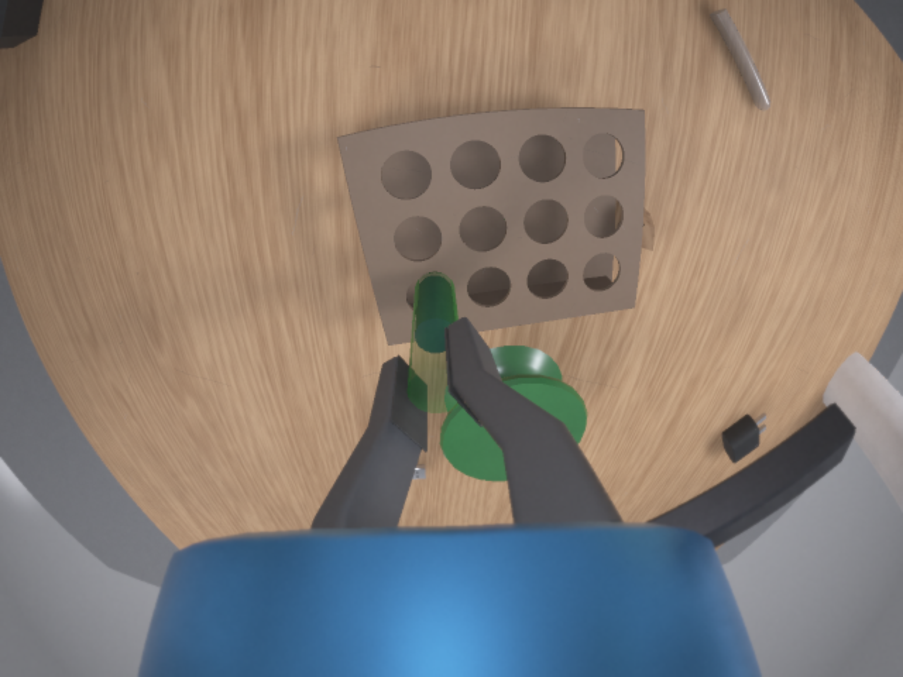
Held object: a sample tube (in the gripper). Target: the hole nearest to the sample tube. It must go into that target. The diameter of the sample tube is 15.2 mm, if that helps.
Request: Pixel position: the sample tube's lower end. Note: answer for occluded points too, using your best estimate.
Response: x=434, y=288
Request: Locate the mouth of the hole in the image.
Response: x=428, y=296
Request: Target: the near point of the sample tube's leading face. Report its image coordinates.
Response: x=434, y=272
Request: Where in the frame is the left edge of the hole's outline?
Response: x=406, y=298
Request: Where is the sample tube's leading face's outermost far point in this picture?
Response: x=435, y=304
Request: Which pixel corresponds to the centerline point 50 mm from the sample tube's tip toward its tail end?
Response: x=436, y=371
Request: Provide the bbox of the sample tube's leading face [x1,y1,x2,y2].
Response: [417, 272, 452, 304]
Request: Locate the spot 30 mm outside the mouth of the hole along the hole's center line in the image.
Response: x=430, y=338
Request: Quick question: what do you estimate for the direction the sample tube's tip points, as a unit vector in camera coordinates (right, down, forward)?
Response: [-0.05, -0.56, 0.83]
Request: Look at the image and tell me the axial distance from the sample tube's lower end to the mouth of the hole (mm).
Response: 2.8 mm
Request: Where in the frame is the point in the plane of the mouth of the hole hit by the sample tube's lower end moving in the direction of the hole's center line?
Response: x=434, y=285
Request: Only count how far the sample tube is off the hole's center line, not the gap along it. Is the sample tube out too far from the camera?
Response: No
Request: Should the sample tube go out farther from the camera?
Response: Yes
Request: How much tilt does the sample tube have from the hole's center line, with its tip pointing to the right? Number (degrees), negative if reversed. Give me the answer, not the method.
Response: +1
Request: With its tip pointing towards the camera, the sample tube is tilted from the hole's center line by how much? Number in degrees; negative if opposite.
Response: +1
